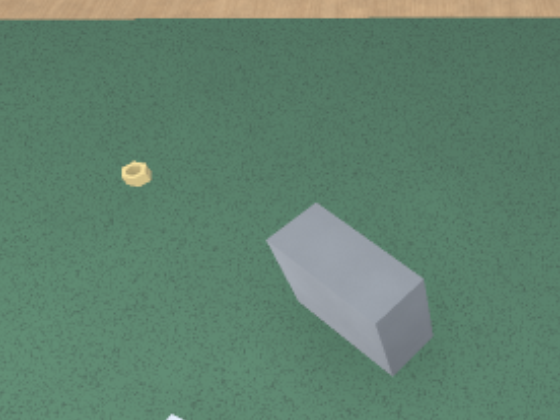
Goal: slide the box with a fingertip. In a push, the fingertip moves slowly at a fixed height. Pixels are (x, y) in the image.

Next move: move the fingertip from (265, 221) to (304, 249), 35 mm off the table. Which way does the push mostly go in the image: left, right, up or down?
right

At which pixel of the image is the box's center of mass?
(355, 291)

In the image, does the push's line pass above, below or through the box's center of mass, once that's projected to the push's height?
Through it

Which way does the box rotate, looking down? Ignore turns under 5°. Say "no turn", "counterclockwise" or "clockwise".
no turn
